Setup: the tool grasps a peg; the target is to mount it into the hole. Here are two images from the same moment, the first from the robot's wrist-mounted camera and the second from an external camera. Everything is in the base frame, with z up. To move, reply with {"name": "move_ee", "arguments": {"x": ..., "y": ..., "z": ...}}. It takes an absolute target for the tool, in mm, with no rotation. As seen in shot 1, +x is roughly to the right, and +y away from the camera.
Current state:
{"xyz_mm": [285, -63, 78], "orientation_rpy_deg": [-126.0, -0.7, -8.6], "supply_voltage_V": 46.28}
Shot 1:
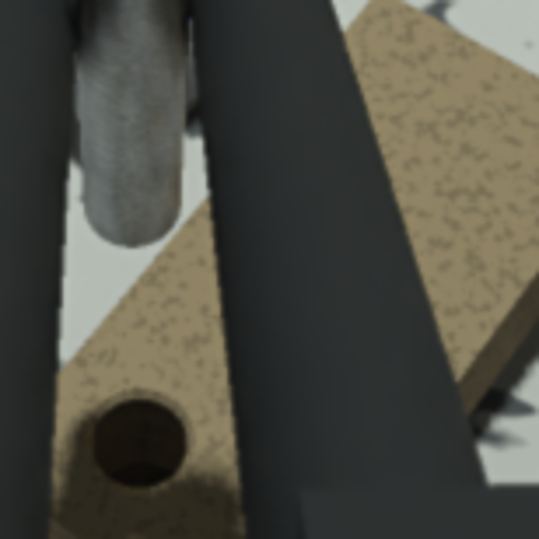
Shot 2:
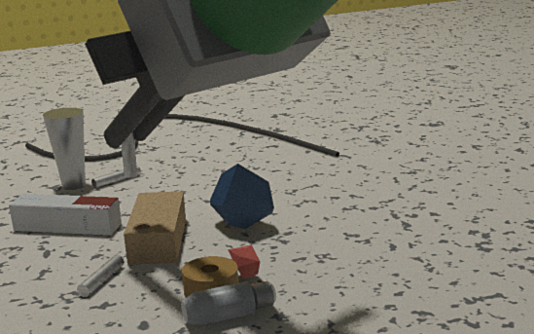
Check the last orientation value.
[-126.0, -0.7, -8.6]

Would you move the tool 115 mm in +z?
{"name": "move_ee", "arguments": {"x": 285, "y": -63, "z": 193}}
